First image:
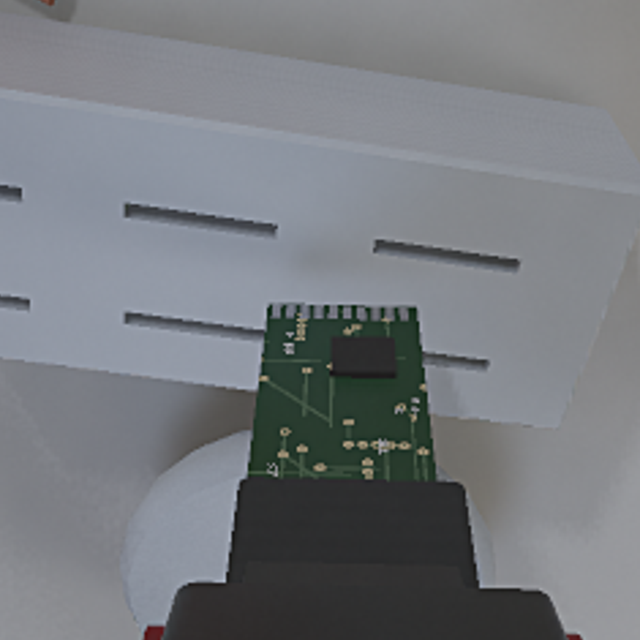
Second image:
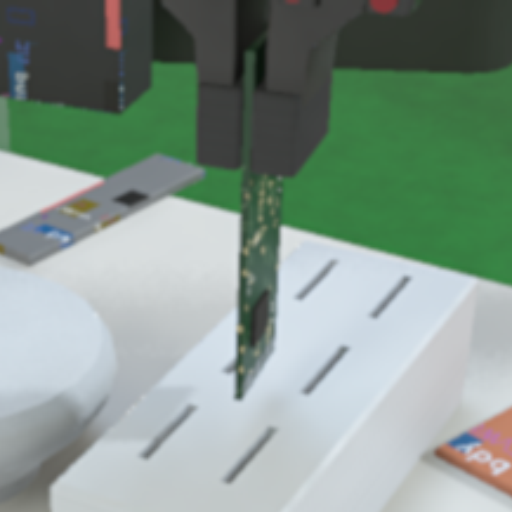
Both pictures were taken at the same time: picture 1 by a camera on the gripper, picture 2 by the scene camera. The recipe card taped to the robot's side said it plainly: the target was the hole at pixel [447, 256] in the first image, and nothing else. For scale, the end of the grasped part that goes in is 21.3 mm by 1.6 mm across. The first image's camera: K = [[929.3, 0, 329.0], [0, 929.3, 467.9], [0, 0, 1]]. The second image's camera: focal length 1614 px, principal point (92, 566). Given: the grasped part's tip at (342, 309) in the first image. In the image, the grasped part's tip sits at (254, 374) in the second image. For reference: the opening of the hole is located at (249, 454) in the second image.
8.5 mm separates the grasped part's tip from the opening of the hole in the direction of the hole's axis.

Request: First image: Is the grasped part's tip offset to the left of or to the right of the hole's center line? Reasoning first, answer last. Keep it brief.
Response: Tip at (342, 309), hole at (447, 256)
Gap along the axis ≈ 8.5 mm
Pushed straight in, it lands at (342, 280)
Its miss has a component of 106.4 px to the left
Scale that way ≈ 6.72 px/mm
Offset = 106.4 / 6.72 = 15.8 mm
=> Left
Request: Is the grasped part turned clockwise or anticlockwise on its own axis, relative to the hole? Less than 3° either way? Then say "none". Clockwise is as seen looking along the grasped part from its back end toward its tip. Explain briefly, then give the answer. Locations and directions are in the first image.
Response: Across its tip, its midline runs from (268, 307) to (416, 311)
Matched to the hole, that would run from (268, 299) to (415, 319)
So it's rolled about 7° anticlockwise
=> Anticlockwise
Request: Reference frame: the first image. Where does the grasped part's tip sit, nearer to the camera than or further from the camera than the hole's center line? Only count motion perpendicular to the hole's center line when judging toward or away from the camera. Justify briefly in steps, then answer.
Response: The first image: tip at (342, 309), hole at (447, 256)
The second image: tip at (254, 374), hole at (249, 454)
Let g be the gap along the axis, d the offset away from the first image's camera, and s the offset to the right in the first image
s ≈ -15.8 mm
In the first image it looks 4.2 mm out along the axis: 0.47 g + 0.88 d + 0.1 s = 4.2
In the second image it looks 15.9 mm out along the axis: 0.83 g + 0.09 d - 0.54 s = 15.9
Solving: g = 8.7 mm, d = 1.9 mm
=> Further
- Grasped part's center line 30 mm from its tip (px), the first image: (341, 438)
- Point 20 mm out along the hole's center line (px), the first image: (460, 328)
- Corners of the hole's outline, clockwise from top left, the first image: (375, 238), (521, 260), (517, 273), (372, 253)
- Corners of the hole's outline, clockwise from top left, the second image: (268, 425), (279, 428), (230, 484), (219, 481)
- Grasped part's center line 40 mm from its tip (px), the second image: (262, 186)
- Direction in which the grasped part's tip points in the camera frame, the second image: [0.03, 0.79, 0.61]
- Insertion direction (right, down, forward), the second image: [0.03, 0.79, 0.61]
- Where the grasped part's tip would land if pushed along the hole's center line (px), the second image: (253, 410)
